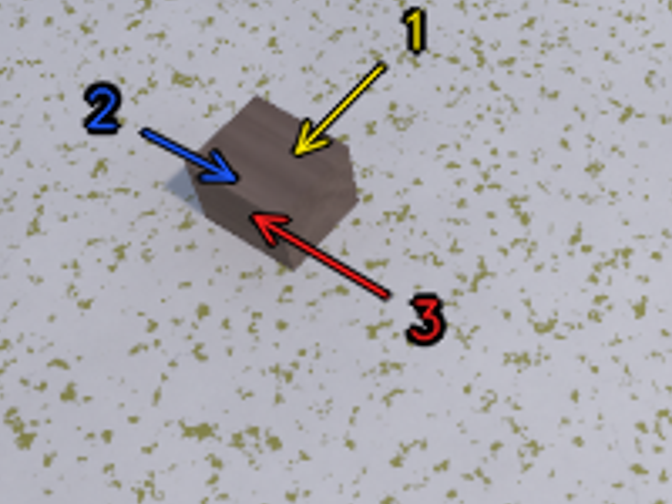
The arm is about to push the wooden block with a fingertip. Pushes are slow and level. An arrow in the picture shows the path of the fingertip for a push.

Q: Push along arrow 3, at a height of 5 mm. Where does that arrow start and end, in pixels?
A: From [385, 295] to [256, 217]

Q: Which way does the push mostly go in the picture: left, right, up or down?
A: left

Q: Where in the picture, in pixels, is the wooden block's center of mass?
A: [275, 182]

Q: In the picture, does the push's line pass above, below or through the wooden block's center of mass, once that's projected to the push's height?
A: Below it

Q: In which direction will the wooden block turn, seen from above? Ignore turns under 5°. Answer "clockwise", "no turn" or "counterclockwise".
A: clockwise
